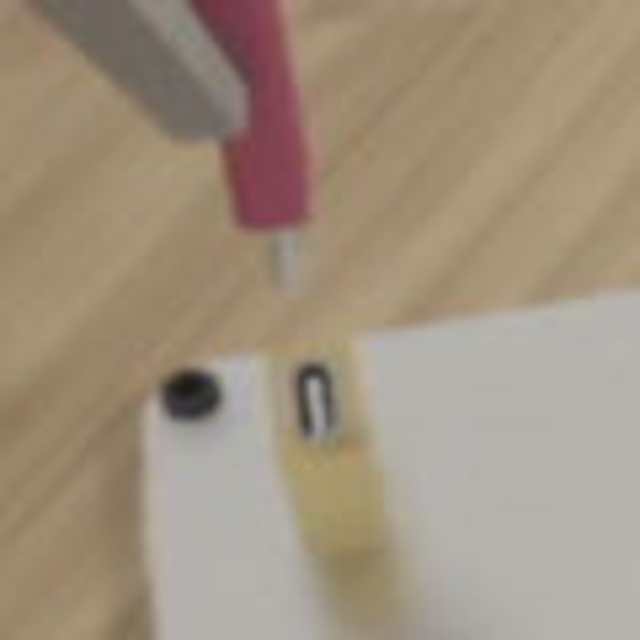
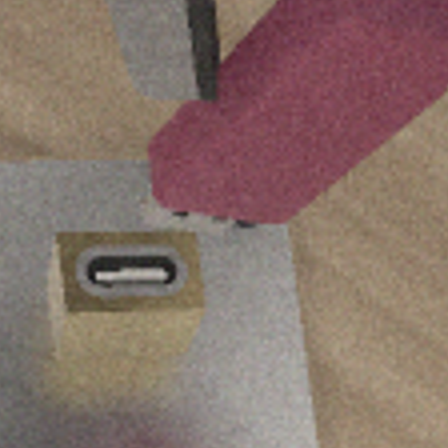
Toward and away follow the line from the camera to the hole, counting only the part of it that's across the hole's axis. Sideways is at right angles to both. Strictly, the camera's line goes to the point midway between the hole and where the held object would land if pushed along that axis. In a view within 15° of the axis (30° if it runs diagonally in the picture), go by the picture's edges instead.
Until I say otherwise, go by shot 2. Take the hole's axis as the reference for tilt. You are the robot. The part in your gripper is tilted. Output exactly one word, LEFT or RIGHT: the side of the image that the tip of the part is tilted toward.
LEFT
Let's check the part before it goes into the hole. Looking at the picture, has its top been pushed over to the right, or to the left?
Right
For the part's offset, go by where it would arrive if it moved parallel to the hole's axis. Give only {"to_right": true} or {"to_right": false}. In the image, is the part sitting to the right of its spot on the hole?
{"to_right": true}
